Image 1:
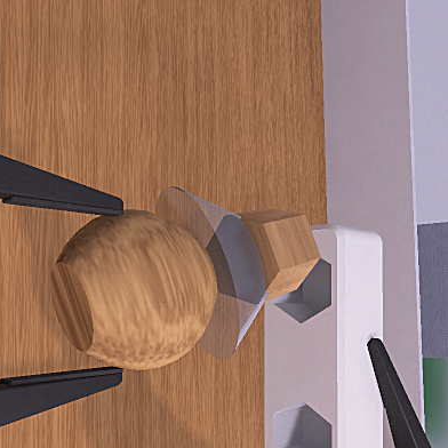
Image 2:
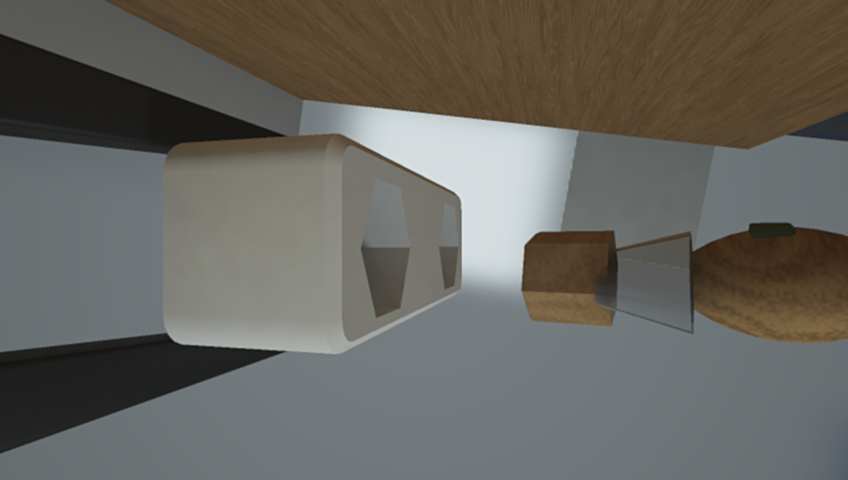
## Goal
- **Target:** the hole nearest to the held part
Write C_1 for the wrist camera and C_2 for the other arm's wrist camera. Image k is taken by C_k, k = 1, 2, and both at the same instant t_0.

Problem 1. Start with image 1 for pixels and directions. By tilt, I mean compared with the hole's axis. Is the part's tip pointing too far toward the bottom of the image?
No
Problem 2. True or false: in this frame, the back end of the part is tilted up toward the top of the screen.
False
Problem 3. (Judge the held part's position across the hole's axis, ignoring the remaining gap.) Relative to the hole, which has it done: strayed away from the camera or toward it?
toward
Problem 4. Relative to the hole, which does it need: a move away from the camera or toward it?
away
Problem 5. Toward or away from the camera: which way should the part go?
Away from the camera
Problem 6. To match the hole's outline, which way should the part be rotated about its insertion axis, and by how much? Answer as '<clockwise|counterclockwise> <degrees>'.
clockwise 15.4
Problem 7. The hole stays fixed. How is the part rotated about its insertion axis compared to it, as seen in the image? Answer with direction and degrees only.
counterclockwise 15.4 degrees
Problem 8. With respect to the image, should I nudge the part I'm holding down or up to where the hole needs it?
down
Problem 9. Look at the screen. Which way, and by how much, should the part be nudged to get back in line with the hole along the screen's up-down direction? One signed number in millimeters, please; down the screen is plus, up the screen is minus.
+12 mm
